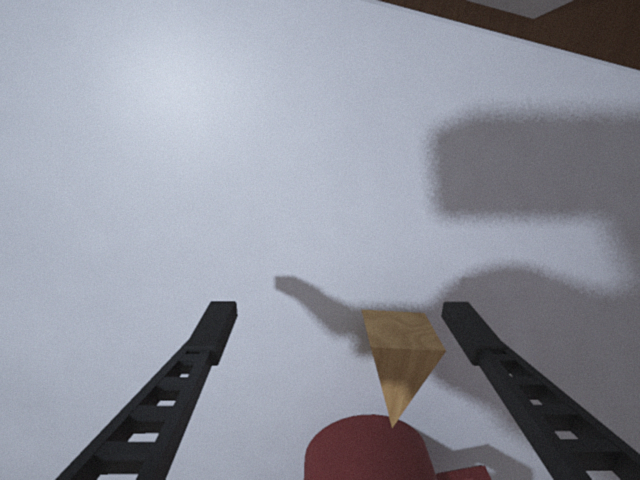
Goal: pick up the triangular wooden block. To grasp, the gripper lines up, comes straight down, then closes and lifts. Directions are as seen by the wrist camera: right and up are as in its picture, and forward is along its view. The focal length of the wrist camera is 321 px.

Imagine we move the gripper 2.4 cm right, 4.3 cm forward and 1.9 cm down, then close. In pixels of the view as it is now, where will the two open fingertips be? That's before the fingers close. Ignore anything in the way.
(306, 328) and (456, 328)

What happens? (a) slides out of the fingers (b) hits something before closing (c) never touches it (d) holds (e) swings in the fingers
d
